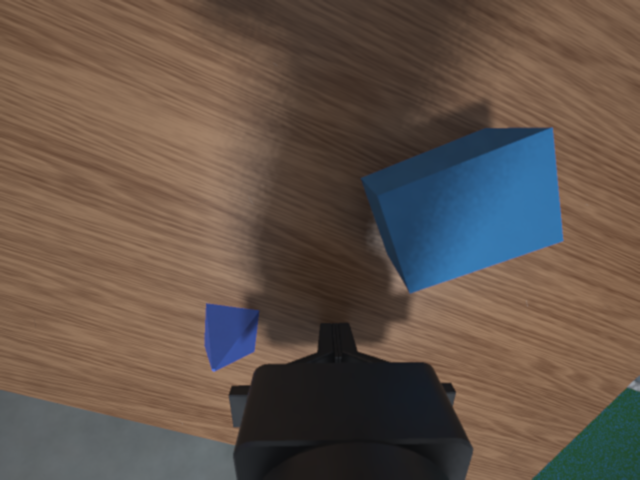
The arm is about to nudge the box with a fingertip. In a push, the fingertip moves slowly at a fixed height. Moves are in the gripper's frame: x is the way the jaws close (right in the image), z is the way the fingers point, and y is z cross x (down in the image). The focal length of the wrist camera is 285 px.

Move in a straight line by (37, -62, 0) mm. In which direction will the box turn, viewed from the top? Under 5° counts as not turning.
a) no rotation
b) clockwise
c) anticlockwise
a

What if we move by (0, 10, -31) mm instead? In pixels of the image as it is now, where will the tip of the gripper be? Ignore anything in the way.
(338, 386)
